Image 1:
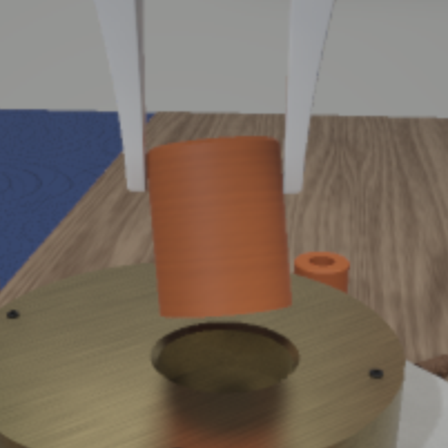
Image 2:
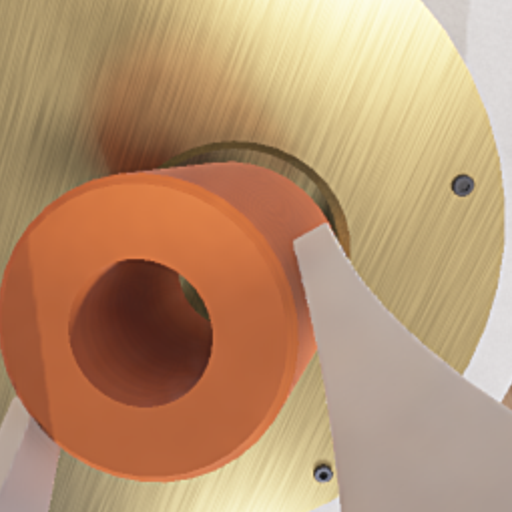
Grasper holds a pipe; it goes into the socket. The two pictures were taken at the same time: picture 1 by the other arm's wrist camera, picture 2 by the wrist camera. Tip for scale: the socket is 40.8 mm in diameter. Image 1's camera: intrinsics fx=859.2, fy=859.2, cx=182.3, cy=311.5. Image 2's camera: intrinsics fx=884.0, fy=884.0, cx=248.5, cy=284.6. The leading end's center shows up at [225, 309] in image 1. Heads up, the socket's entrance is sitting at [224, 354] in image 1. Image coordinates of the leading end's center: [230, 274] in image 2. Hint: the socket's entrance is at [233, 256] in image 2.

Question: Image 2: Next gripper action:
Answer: Tilt the pipe's tail end 14° right and 16° to the far side, pivoting on its leading end. Shift the pipe 0.9 mm right and 2.2 mm to the far side. Then guide it straight in.
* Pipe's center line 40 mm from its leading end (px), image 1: [214, 173]
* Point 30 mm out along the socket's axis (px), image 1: [225, 261]
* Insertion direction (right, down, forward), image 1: [0.01, 0.90, 0.43]
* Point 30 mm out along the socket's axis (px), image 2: [241, 327]
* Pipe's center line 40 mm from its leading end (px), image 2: [159, 320]
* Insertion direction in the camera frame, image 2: [-0.05, -0.41, 0.91]
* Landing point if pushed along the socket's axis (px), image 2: [227, 245]
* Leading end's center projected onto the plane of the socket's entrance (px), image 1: [225, 350]
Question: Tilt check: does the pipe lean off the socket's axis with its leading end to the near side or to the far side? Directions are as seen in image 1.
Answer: Near side
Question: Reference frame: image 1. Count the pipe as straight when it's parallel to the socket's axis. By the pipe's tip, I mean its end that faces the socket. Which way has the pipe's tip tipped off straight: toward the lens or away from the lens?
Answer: Toward the lens, by 20°.
